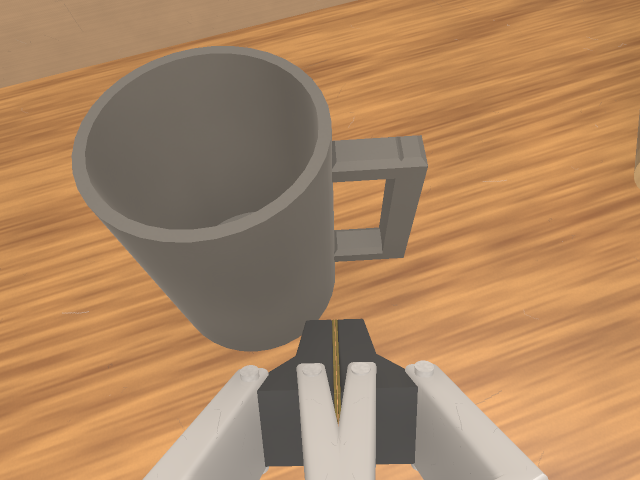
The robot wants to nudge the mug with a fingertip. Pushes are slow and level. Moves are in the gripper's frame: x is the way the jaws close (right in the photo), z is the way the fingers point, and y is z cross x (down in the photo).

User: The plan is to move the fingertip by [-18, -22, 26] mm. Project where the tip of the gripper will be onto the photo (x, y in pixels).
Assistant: [280, 258]

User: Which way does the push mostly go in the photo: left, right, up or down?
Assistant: up

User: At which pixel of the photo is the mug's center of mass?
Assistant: [257, 227]

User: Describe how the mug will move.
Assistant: It slides along with almost no turn.
